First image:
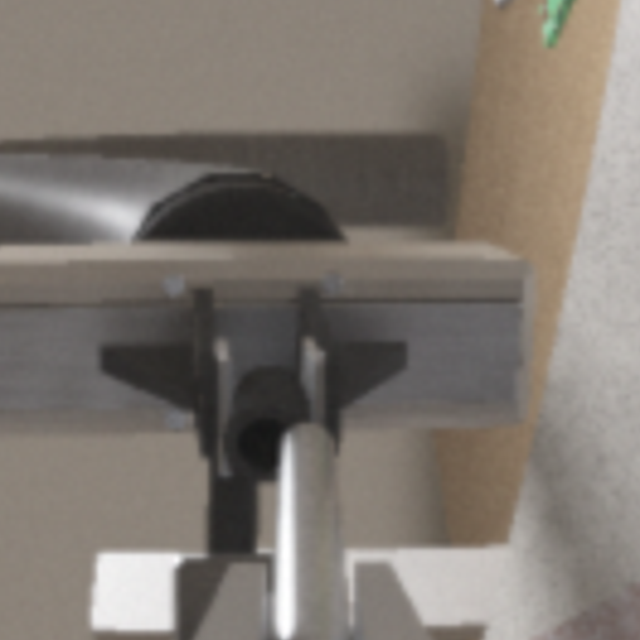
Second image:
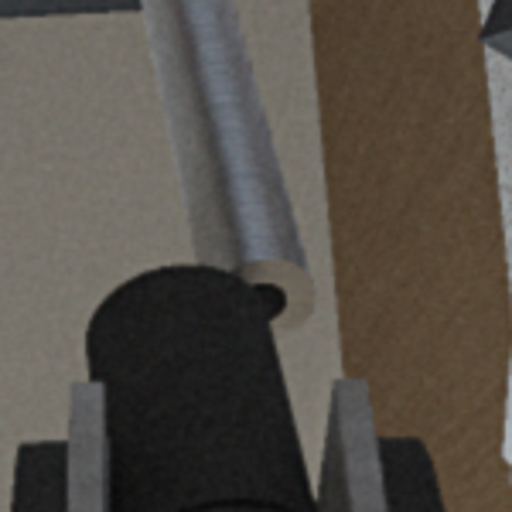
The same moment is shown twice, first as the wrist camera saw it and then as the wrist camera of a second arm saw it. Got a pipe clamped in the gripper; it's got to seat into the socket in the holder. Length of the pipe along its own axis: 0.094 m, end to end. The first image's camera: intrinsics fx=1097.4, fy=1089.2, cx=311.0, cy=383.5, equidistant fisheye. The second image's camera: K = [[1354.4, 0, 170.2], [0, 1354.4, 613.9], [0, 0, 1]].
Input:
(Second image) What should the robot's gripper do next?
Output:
Move the pipe 6.4 mm left and 1.6 mm toward the camera. Then guide it straight in.
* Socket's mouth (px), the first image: (265, 444)
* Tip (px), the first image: (307, 448)
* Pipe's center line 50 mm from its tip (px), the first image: (310, 580)
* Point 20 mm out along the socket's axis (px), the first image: (261, 485)
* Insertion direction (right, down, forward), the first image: [-0.01, -0.24, 0.97]
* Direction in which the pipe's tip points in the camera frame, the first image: [-0.01, -0.24, 0.97]
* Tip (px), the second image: (261, 303)
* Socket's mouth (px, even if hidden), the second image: (177, 335)
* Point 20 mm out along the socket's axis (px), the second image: (145, 167)
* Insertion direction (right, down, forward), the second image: [0.12, 0.80, -0.59]
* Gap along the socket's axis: 3.0 mm
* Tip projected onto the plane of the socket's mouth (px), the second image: (267, 331)
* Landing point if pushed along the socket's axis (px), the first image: (307, 442)

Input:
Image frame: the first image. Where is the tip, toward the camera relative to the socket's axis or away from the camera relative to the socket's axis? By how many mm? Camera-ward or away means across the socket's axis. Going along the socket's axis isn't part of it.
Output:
Toward, 0.5 mm
